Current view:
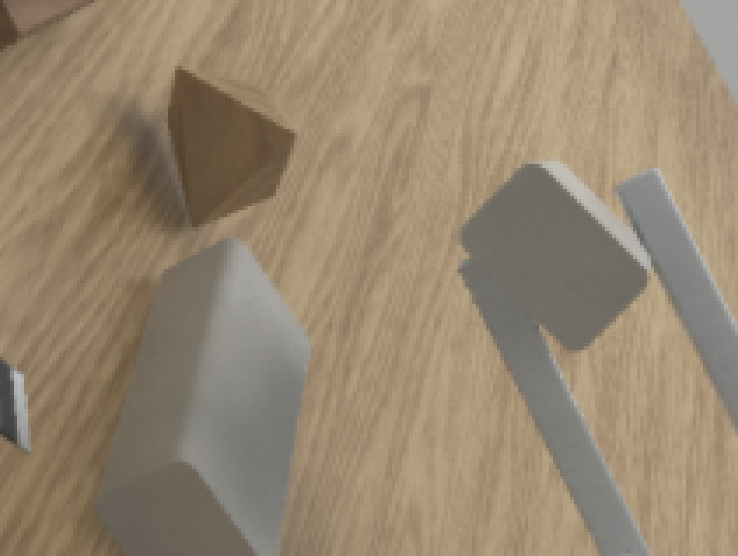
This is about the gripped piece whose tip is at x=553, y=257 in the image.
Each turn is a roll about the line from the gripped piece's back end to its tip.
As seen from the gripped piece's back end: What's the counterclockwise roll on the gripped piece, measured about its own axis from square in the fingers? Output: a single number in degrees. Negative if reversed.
-19

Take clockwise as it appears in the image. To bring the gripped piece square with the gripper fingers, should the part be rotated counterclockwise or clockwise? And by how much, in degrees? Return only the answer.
19° clockwise

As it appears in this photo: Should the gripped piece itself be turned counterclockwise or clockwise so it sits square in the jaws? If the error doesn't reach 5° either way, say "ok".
Clockwise
